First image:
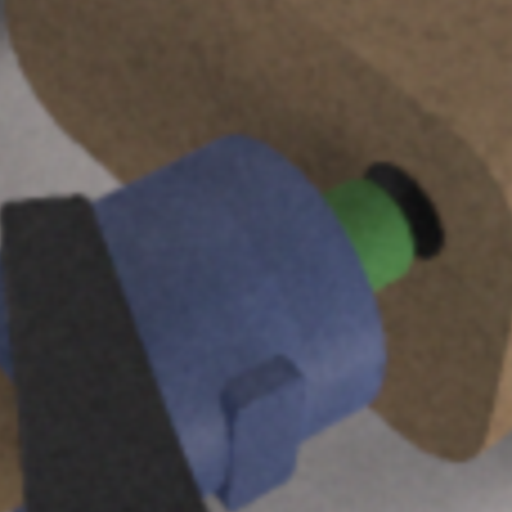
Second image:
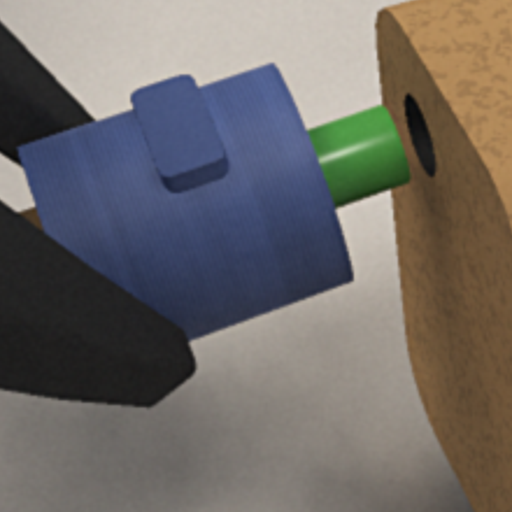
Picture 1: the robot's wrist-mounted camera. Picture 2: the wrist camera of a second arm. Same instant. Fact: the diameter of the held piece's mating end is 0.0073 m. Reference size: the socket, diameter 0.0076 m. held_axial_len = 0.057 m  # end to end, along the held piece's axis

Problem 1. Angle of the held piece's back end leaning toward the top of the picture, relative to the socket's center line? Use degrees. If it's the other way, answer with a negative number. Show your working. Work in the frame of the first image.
Tip at (378, 226)
20 mm back along its center line: (131, 356)
If it were straight, that would be at (149, 382)
The difference has a component of 31.9 px toward the top of the picture
At about 15.87 px/mm, that's 31.9 / 15.87 = 2.0 mm
Its back end leans asin(2.0 / 20) = 6° that way, so its tip points toward the bottom of the picture
Answer: 6
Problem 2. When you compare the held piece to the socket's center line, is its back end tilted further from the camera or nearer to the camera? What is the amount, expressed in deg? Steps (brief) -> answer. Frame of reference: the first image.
If it were straight, the held piece would be seen about 60° from end-on
It's seen about 62° from end-on
Its back end leans 62 - 60 = 2° further from the camera, so its tip points nearer to the camera
Answer: Further, 2°
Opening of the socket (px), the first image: (403, 210)
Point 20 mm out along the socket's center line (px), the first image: (176, 365)
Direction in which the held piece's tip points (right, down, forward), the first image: [0.84, -0.41, 0.35]
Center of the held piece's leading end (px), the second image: (396, 143)
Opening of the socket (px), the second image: (420, 135)
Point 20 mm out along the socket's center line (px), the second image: (193, 202)
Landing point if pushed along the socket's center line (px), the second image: (420, 136)
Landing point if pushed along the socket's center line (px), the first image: (402, 210)
